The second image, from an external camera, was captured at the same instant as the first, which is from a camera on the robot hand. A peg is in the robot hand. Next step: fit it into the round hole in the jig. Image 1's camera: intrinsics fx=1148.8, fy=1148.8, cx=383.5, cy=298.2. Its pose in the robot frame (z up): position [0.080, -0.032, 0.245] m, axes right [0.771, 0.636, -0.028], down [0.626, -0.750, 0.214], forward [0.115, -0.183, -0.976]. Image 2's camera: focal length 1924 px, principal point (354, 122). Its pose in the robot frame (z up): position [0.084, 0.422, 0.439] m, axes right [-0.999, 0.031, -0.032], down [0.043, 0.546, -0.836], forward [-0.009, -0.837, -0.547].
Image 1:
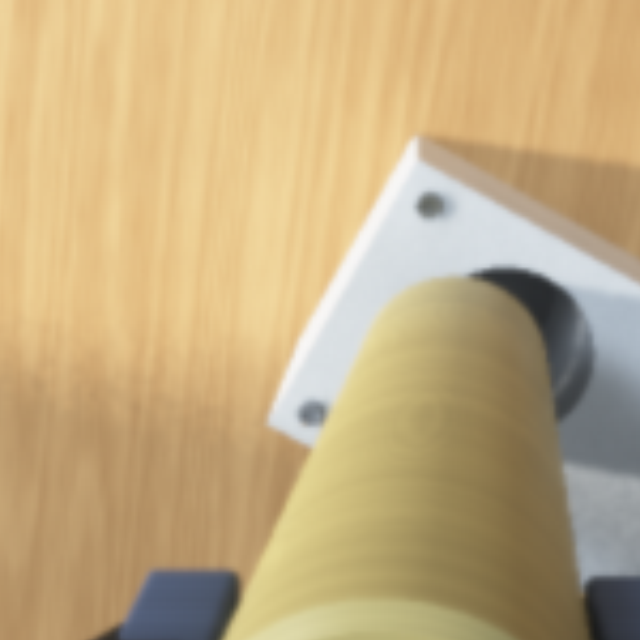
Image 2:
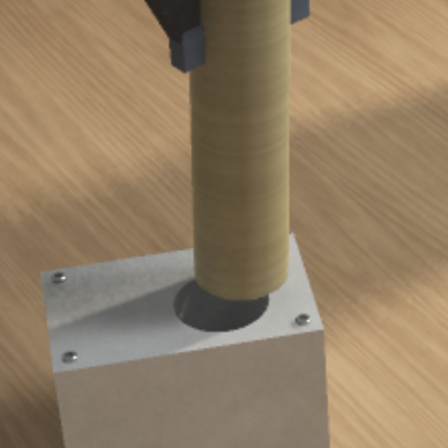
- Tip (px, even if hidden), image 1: (453, 364)
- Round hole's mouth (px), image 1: (503, 355)
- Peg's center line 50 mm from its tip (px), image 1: (437, 474)
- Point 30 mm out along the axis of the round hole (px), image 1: (518, 411)
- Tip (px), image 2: (241, 275)
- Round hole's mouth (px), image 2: (221, 301)
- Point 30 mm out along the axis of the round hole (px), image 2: (214, 225)
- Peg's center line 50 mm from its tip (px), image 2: (240, 142)
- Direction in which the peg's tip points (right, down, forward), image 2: [-0.02, 0.86, 0.51]
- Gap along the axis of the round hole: 5.9 mm
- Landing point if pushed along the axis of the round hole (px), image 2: (242, 290)
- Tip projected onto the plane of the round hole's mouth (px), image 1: (452, 354)
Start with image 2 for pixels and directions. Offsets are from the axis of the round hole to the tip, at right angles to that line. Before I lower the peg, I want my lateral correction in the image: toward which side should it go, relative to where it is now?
The left.
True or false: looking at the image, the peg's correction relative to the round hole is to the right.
False
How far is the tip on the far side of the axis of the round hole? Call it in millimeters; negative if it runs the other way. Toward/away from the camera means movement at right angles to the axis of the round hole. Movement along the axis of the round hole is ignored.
4.8
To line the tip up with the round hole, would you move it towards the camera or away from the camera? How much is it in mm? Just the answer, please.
Towards, 4.8 mm
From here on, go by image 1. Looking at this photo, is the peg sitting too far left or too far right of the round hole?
It's sitting too far left.
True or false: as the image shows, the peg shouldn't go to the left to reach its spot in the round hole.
True
